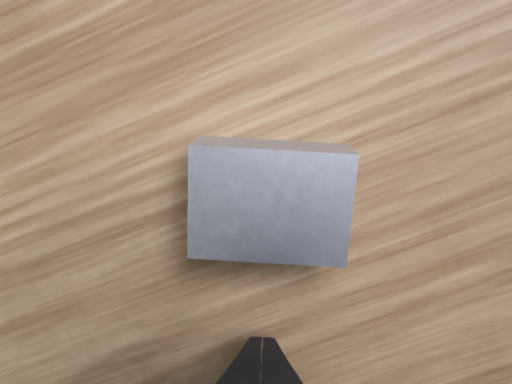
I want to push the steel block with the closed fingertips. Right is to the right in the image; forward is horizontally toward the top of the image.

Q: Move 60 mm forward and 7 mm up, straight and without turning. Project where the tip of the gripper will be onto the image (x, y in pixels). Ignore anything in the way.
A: (263, 140)

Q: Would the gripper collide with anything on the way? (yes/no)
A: yes

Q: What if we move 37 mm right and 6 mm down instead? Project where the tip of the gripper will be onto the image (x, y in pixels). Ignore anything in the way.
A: (385, 334)
